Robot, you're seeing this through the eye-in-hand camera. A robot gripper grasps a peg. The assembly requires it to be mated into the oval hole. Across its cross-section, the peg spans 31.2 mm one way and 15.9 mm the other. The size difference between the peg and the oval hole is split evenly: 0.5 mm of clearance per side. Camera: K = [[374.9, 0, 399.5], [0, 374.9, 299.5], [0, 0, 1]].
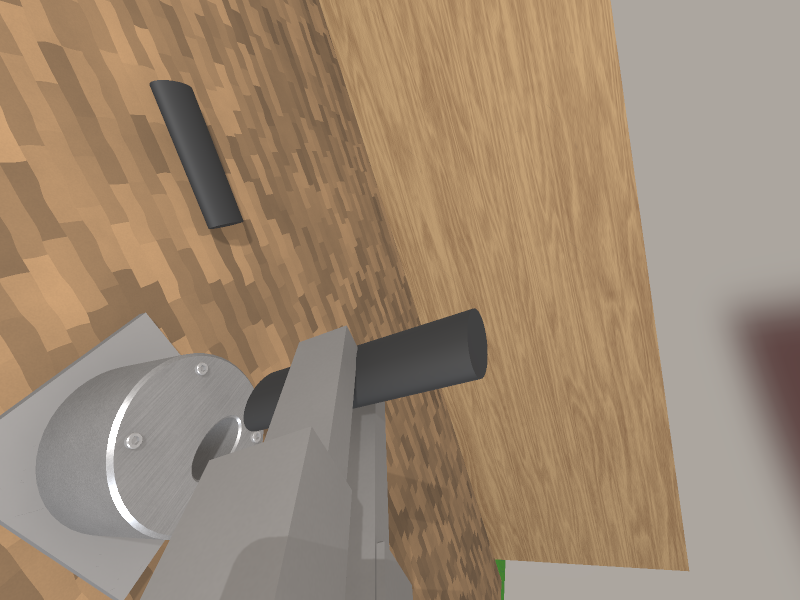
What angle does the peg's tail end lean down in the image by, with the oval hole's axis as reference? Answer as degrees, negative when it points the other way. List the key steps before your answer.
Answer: Leading end at (267, 399)
50 mm back along its center line: (364, 372)
If it were straight, that would be at (372, 386)
The difference has a component of 14.0 px up in the image
At about 2.77 px/mm, that's 14.0 / 2.77 = 5.1 mm
Its tail end leans asin(5.1 / 50) = 6° that way, so its leading end points down in the image
Answer: -6
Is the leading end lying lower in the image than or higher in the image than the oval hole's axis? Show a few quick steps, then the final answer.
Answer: Leading end at (267, 399), oval hole at (218, 446)
Gap along the axis ≈ 40.1 mm
Pushed straight in, it lands at (199, 407)
Its miss has a component of 41.0 px up in the image
Scale that way ≈ 2.26 px/mm
Offset = 41.0 / 2.26 = 18.1 mm
Answer: higher
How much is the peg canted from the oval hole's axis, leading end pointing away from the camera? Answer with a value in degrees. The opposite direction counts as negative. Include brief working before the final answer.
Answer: Leading end at (267, 399)
50 mm back along its center line: (364, 372)
If it were straight, that would be at (372, 386)
The difference has a component of 5.8 px closer to the camera
At about 1.31 px/mm, that's 5.8 / 1.31 = 4.4 mm
Its tail end leans asin(4.4 / 50) = 5° that way, so its leading end points farther from the camera
Answer: 5
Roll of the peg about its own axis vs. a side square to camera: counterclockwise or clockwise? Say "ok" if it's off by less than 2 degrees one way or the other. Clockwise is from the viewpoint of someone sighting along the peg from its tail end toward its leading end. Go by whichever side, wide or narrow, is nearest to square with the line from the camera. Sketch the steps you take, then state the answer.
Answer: Across its leading end, its midline runs from (256, 385) to (278, 412)
Square to the camera, that would run from (263, 380) to (271, 418)
So it's rolled about 33° counterclockwise
Answer: counterclockwise
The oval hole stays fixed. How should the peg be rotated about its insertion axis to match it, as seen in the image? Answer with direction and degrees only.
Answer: counterclockwise 2 degrees
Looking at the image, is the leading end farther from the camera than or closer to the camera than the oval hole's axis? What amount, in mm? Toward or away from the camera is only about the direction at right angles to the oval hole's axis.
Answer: closer, 11.3 mm
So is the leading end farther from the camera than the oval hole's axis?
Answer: no
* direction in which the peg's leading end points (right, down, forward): [-0.86, 0.31, 0.42]
